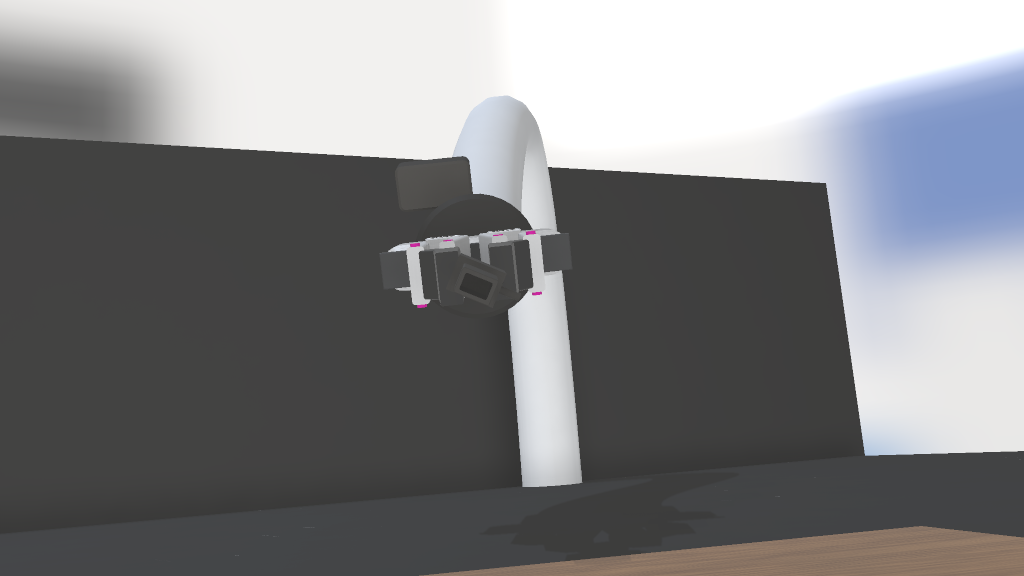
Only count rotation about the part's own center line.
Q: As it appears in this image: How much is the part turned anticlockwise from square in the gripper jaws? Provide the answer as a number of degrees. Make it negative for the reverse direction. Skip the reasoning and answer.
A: -28.3
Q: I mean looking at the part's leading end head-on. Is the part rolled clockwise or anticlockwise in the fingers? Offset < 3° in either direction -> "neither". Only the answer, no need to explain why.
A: clockwise
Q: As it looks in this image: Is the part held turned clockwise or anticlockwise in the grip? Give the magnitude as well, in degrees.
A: clockwise, 28.3°
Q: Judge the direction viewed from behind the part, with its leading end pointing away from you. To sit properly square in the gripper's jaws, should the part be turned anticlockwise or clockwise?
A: clockwise
